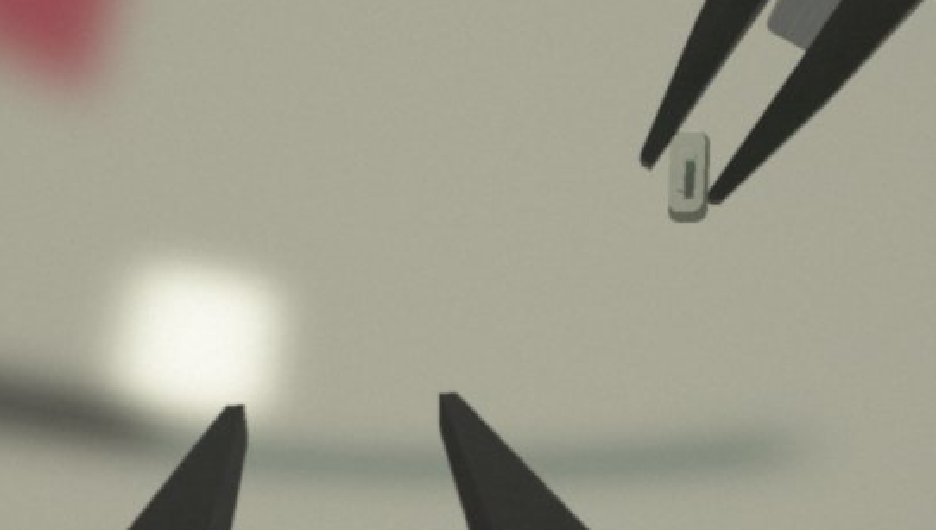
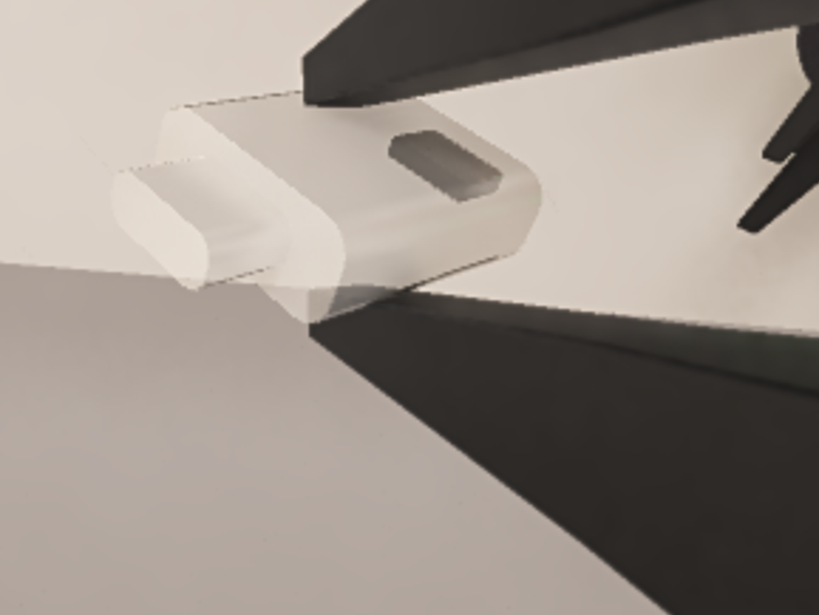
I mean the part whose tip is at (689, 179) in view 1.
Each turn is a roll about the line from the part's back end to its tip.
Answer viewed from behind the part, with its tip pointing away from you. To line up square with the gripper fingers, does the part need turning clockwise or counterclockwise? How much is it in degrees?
32° counterclockwise
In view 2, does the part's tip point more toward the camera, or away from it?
away
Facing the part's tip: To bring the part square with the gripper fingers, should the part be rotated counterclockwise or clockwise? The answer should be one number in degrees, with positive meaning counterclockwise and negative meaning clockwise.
-32
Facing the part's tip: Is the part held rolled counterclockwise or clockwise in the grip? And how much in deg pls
32° counterclockwise
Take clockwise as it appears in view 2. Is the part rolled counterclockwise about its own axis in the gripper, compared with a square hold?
no
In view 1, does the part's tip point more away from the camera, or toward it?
toward
